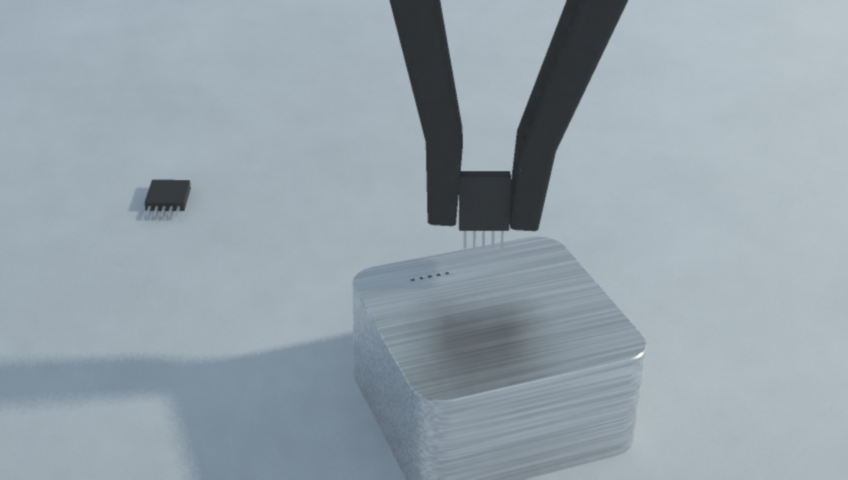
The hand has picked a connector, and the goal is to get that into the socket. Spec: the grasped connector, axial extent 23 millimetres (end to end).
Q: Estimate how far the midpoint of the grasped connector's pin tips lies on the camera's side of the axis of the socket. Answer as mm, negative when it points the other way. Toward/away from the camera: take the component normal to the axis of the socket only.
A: -3
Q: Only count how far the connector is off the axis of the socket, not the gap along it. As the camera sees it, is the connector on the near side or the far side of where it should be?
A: the far side
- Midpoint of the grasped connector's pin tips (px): (483, 247)
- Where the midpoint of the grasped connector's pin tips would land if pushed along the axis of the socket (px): (482, 272)
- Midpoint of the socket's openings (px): (430, 276)
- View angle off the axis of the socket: 56°
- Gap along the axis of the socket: 8 mm
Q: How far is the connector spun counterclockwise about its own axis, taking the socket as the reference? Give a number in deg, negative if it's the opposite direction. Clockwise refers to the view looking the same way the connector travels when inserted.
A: -21
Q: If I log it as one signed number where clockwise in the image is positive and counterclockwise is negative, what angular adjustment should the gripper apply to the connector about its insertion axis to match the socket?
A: -21°
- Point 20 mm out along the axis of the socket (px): (431, 214)
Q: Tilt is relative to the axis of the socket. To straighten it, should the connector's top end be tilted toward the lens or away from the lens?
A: Toward the lens, 3 degrees.
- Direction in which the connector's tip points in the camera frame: [0.00, 0.87, 0.49]
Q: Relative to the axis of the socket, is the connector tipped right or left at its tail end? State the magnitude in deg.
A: Left, 1°
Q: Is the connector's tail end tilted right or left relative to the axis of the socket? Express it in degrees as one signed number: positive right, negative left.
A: -1
